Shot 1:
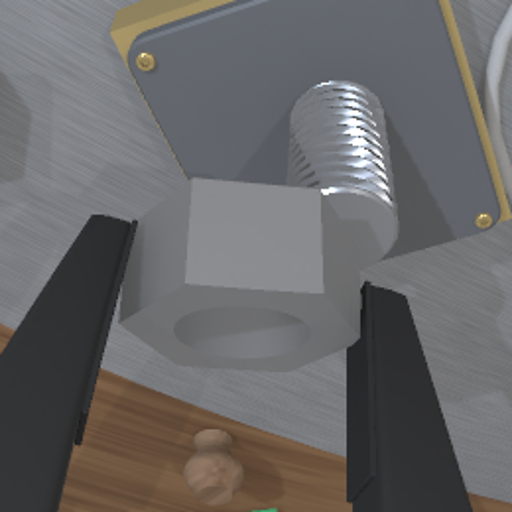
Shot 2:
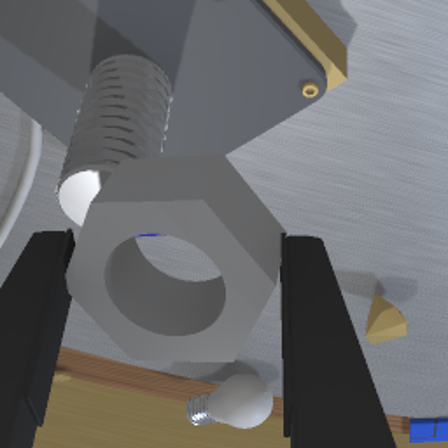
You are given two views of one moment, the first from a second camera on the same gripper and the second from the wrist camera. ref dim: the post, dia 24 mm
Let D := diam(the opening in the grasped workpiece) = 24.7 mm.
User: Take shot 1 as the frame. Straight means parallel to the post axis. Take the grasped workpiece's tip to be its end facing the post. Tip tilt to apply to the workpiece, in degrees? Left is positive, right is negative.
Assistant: -2.4°
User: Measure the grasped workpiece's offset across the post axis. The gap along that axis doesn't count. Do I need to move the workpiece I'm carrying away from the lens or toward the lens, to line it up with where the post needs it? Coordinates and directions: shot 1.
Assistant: I need to move it away from the lens.
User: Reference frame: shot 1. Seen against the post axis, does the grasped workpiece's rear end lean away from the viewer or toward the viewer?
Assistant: Away
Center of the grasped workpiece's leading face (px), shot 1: [244, 236]
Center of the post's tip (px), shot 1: [341, 233]
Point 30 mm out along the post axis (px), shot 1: [345, 342]
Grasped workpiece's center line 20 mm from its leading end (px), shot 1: [242, 332]
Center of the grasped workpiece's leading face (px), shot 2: [187, 235]
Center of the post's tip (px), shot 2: [104, 203]
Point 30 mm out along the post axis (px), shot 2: [82, 310]
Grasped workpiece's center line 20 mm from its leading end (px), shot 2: [164, 286]
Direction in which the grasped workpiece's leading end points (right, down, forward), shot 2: [0.13, -0.29, 0.95]
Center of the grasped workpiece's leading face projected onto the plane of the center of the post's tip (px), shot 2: [190, 206]
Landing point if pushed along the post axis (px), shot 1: [247, 207]
